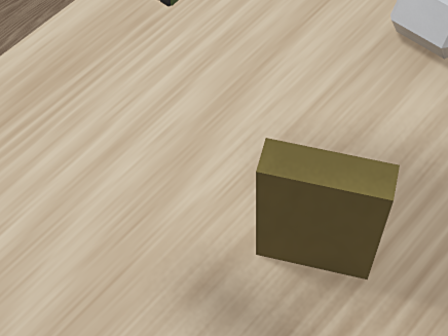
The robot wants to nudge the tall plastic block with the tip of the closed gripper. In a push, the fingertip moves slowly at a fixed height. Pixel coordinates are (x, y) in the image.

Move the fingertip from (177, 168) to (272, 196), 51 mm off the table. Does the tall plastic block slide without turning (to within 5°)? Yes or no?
Yes

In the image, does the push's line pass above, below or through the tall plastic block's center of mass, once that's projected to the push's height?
Through it

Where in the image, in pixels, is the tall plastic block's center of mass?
(320, 214)

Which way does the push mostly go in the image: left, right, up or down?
right
